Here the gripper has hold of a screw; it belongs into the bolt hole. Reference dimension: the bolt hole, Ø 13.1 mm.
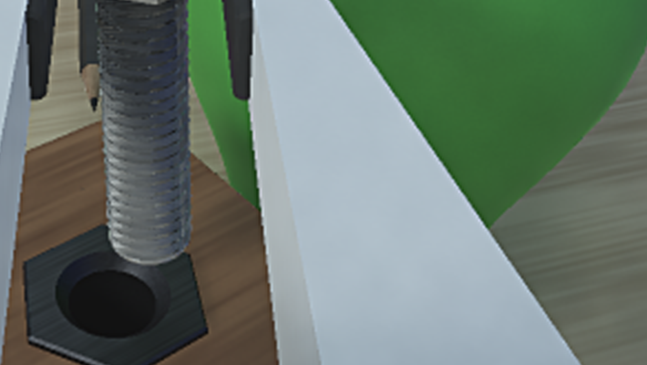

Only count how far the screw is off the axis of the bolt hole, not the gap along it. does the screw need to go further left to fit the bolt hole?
yes
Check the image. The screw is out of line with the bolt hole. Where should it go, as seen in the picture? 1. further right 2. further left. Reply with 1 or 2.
2
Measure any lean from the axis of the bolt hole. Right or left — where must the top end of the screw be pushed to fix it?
It must be pushed to the right.
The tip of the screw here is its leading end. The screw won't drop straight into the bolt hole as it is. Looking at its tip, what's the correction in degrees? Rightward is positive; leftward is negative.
-6°
